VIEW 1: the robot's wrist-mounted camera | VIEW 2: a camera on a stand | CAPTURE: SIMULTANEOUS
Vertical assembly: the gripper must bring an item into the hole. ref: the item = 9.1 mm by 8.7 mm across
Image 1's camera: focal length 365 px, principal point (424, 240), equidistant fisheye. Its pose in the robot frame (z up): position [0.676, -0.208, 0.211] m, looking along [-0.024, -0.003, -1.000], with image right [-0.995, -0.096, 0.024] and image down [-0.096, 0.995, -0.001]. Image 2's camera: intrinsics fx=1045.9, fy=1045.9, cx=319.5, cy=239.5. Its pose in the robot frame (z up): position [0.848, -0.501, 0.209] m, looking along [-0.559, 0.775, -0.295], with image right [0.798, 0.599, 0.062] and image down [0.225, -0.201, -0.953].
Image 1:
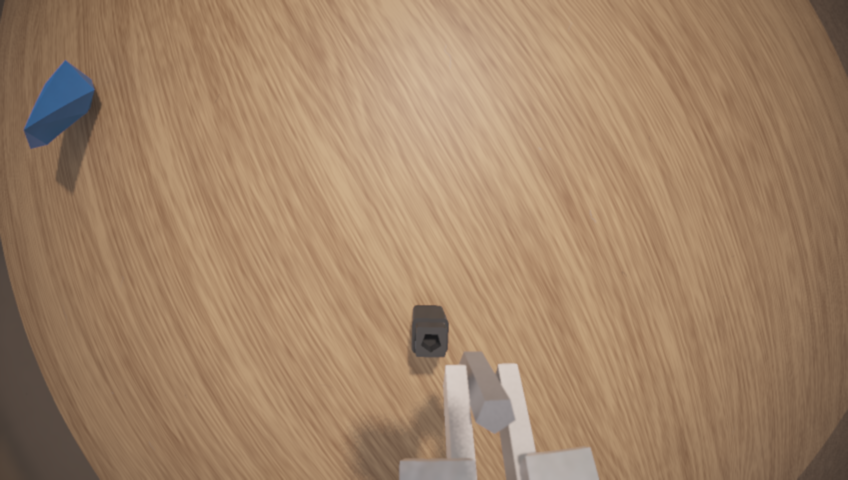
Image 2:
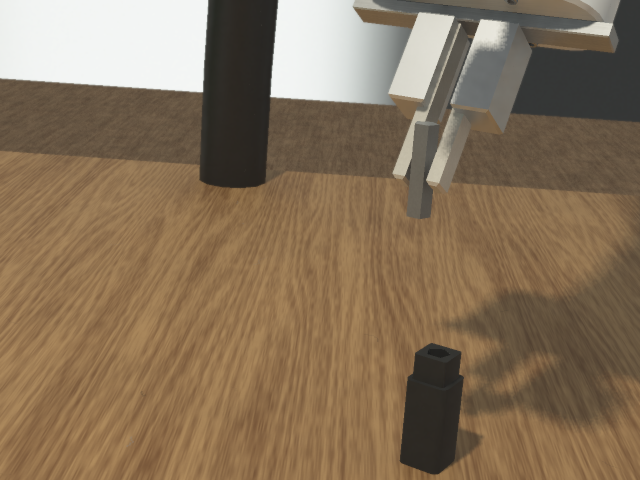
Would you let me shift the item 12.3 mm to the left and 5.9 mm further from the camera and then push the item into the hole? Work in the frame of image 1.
Yes. It's already straight, so go ahead.

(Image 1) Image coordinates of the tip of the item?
(472, 363)

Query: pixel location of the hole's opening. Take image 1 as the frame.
(431, 342)

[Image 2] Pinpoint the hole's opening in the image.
(438, 352)

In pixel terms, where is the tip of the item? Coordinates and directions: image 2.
(417, 215)

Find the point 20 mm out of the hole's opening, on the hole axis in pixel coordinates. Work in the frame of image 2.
(443, 305)

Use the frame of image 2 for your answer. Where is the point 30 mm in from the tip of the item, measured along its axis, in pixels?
(425, 137)

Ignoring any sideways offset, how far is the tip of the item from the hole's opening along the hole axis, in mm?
56.1 mm

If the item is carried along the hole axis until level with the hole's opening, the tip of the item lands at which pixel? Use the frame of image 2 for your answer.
(404, 353)

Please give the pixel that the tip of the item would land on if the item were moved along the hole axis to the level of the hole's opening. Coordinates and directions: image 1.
(453, 323)
